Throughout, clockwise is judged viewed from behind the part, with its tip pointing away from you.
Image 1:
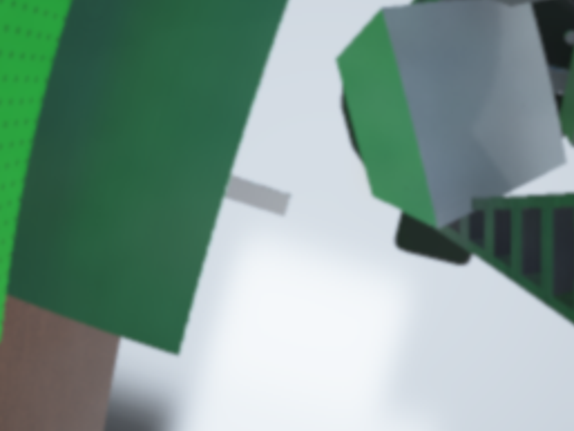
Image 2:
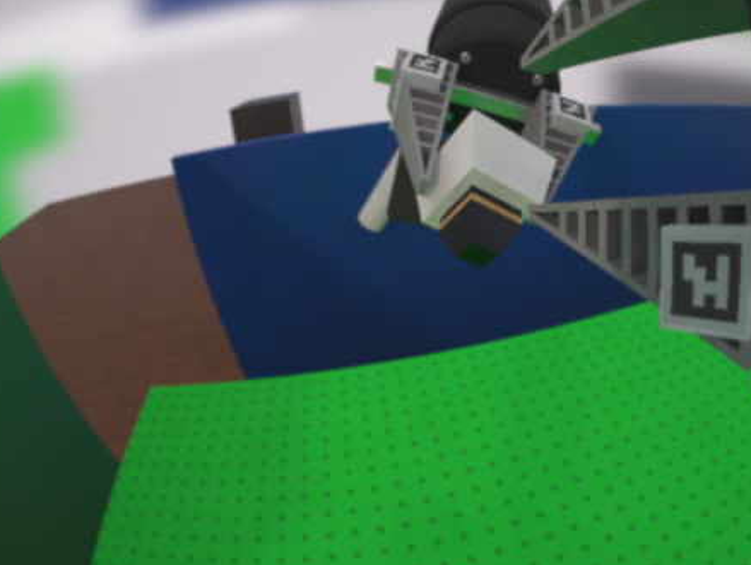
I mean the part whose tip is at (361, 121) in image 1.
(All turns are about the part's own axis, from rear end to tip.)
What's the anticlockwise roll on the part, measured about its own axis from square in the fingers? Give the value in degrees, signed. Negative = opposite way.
18

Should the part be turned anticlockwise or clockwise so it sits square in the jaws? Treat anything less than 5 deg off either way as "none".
clockwise
